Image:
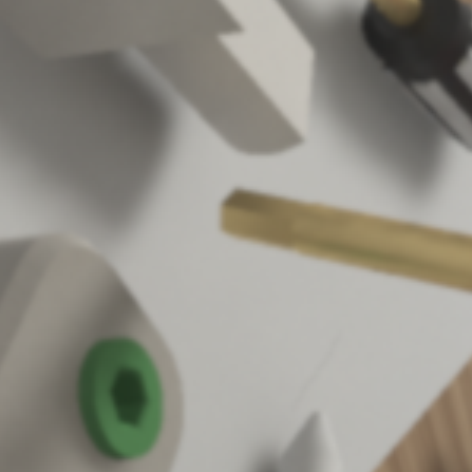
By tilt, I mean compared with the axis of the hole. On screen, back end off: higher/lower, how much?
Lower, 16°
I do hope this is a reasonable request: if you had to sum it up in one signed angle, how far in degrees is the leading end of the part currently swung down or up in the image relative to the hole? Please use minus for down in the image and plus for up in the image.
+16°
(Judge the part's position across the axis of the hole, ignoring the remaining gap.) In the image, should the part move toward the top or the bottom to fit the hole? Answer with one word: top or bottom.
bottom
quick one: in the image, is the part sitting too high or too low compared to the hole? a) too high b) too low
a
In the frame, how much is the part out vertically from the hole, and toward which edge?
18 mm, toward the top edge
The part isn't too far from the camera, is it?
Yes, it is.
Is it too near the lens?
No
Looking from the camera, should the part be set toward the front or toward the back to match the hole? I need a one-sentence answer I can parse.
It should be set toward the front.
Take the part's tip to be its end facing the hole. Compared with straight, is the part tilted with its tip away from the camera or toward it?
It's tilted with its tip away from the camera.
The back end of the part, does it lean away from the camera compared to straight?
No
